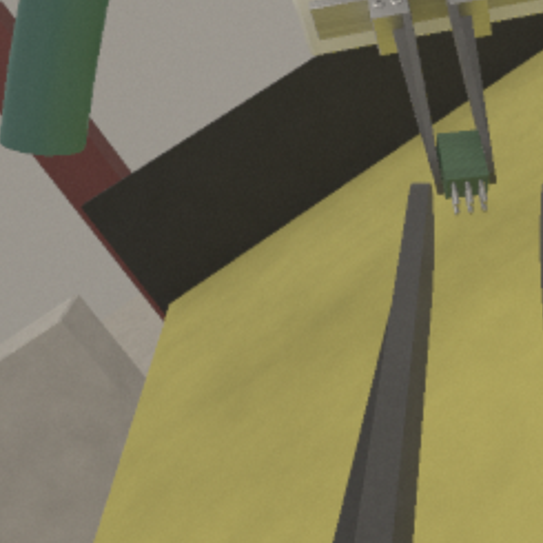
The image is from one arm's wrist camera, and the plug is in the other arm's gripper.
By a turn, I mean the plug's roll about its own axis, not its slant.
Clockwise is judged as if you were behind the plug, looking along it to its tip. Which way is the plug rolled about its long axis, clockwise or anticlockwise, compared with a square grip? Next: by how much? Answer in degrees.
Anticlockwise, 7.7 deg

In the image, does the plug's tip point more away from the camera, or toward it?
Toward
